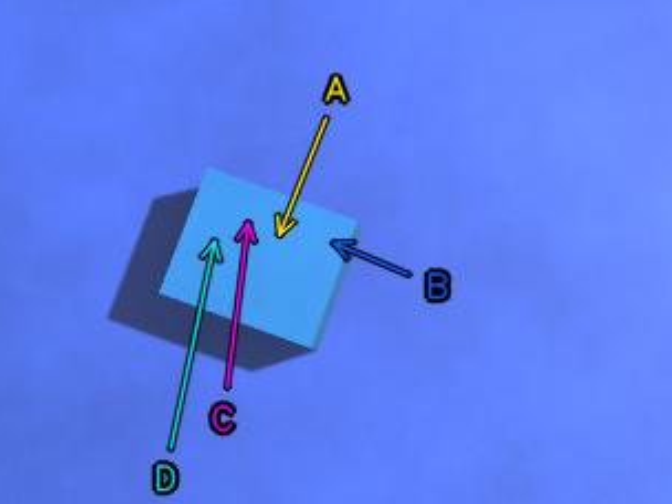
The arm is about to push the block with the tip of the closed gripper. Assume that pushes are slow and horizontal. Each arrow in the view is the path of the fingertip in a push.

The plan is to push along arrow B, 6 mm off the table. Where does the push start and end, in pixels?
From [409, 274] to [334, 243]

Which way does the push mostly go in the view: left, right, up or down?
left

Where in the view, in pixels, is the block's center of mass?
[264, 261]

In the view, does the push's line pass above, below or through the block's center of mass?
Above it

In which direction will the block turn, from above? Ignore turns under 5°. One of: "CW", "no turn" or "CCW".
CCW
